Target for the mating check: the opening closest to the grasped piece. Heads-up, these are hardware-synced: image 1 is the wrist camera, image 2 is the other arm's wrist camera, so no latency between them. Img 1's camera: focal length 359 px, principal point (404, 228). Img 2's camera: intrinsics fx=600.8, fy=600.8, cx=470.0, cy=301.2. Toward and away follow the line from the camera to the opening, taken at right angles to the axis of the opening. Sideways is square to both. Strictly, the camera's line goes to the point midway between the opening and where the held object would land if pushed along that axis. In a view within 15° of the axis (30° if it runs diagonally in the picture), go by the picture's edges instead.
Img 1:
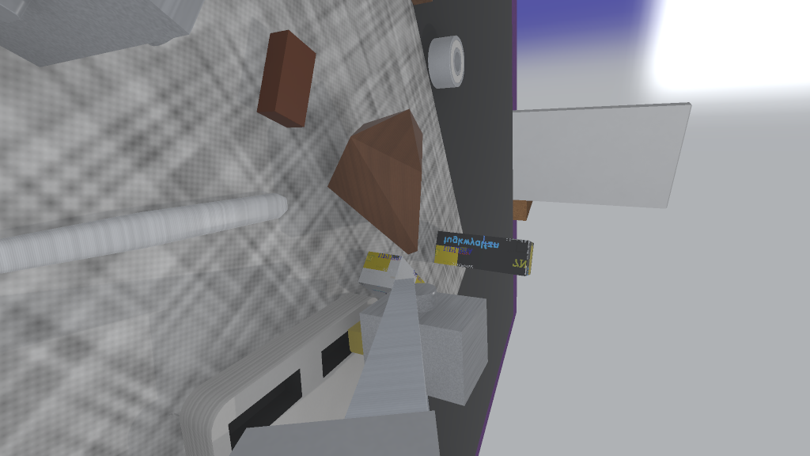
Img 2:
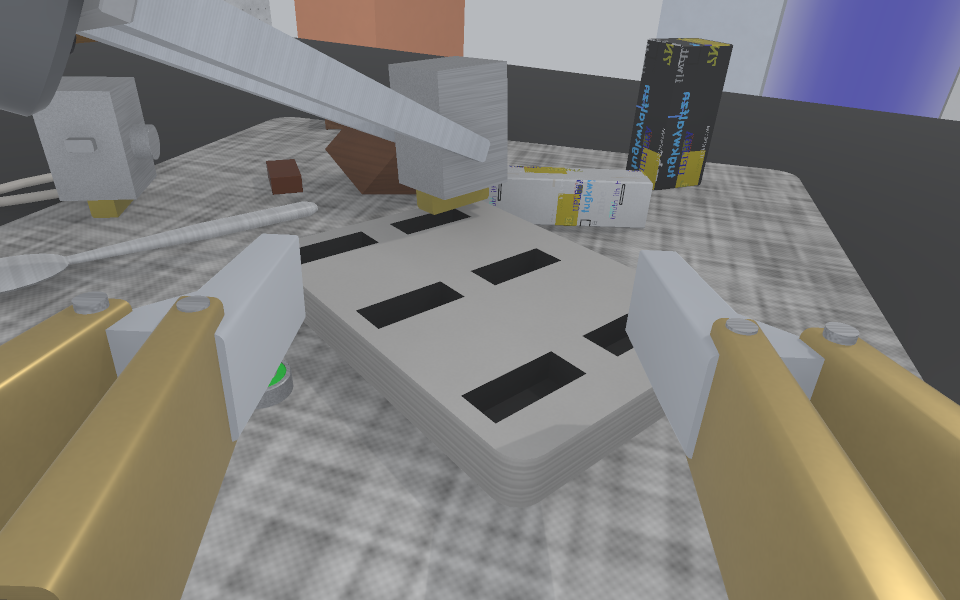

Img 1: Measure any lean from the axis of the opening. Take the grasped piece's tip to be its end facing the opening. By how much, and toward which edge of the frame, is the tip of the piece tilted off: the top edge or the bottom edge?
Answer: 2° toward the bottom edge
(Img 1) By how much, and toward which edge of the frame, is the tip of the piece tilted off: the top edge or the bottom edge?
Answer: 2° toward the bottom edge
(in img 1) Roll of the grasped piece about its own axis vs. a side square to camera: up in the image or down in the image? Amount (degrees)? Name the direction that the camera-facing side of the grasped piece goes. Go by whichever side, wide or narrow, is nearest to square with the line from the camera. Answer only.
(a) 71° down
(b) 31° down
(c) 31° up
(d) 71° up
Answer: b
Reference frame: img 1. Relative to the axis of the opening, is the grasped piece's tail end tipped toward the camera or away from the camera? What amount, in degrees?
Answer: toward, 4°
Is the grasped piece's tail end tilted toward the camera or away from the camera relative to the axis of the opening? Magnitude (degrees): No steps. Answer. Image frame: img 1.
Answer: toward, 4°
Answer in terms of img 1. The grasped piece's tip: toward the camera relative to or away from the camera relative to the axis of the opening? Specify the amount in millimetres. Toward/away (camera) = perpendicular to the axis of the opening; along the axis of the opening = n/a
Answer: away, 9.5 mm
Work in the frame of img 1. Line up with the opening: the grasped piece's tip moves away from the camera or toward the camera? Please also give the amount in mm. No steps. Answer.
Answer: toward, 9.5 mm
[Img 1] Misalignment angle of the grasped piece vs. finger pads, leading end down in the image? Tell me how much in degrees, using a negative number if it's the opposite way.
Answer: -3
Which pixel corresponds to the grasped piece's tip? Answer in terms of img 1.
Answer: (366, 326)
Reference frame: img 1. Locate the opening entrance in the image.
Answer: (344, 346)
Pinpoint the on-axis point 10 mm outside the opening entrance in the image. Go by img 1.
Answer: (363, 351)
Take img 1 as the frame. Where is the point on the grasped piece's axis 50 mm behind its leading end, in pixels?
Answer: (467, 346)
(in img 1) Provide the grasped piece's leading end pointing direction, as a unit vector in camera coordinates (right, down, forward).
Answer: [-0.88, -0.04, 0.48]
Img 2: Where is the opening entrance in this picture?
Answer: (431, 220)
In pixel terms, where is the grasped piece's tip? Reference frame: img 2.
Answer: (454, 203)
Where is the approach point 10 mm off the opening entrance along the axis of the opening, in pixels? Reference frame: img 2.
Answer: (431, 195)
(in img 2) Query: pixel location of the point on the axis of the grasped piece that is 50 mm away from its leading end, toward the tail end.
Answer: (447, 73)
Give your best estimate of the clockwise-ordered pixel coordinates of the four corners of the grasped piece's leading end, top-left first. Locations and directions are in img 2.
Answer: (419, 208), (472, 193), (487, 198), (434, 214)
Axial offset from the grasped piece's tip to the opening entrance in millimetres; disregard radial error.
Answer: 2.7 mm
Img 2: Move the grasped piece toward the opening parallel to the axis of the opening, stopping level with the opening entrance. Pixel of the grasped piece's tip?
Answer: (453, 210)
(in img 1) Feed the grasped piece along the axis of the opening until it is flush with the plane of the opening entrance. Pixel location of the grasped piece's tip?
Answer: (361, 325)
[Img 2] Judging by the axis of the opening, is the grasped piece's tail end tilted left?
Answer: yes
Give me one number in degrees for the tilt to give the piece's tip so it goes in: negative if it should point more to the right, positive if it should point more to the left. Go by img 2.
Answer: +4°
